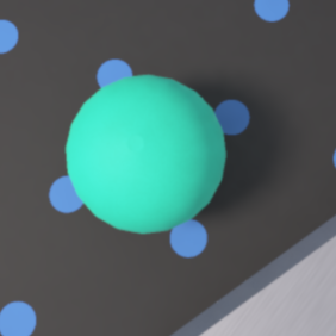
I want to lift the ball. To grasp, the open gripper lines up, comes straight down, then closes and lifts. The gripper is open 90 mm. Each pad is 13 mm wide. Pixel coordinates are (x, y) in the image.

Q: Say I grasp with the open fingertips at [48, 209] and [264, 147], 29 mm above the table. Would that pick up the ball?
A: Yes.
